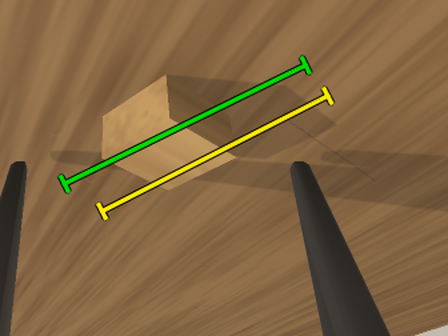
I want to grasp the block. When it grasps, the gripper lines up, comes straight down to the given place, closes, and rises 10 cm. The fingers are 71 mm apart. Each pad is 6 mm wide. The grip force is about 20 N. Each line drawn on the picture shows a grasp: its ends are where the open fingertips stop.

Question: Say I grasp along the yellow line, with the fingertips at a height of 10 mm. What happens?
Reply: It's held firmly, and lifts cleanly.
